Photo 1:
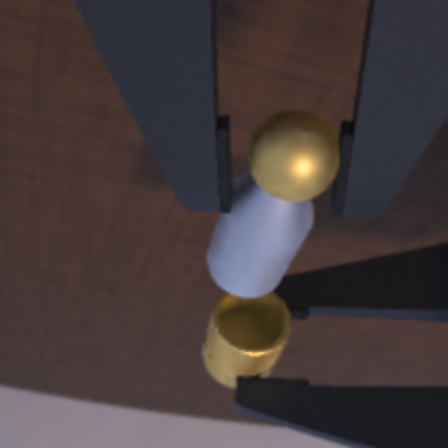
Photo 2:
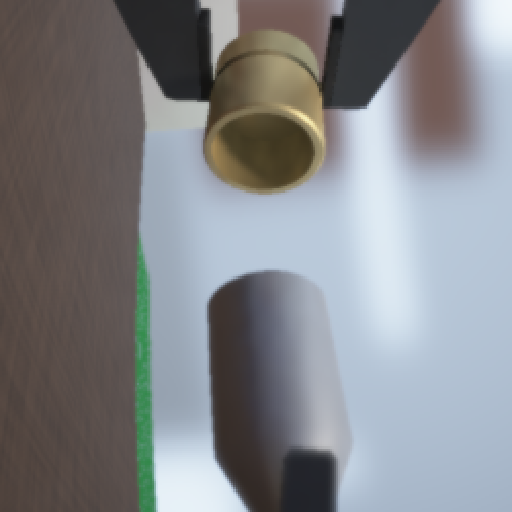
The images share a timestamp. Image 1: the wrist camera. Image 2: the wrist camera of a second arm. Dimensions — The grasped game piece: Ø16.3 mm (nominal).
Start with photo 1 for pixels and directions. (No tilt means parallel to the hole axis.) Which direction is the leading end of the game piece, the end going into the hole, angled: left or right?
left
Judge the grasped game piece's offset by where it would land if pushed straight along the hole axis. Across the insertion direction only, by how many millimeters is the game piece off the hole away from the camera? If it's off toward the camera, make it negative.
-2 mm
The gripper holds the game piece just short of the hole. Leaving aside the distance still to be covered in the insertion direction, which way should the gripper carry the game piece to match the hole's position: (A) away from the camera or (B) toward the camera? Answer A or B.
A
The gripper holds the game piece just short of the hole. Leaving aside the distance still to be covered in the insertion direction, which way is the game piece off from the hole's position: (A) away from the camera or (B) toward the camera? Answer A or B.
B
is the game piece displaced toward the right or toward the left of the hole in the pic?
toward the left
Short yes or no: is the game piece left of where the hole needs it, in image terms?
Yes
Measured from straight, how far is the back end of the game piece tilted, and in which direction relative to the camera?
5.1°, toward the camera
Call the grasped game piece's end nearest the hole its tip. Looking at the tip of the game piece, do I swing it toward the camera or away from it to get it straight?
Toward
